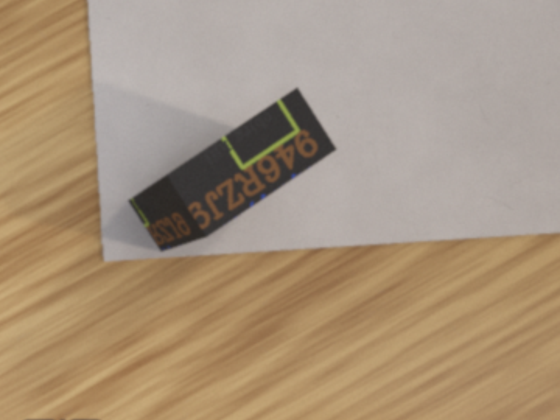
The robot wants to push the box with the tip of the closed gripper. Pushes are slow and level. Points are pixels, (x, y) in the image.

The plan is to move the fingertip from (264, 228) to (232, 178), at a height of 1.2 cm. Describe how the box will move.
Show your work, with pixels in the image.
In the image, it goes mostly up.
The center of mass is at (222, 177). Projected to the push's height, it's at (208, 185).
The push's line passes right of the center of mass.
Pushing up, right of the center of mass, turns it counterclockwise.
Answer: It slides, and turns counterclockwise by about 10° (seen from above).
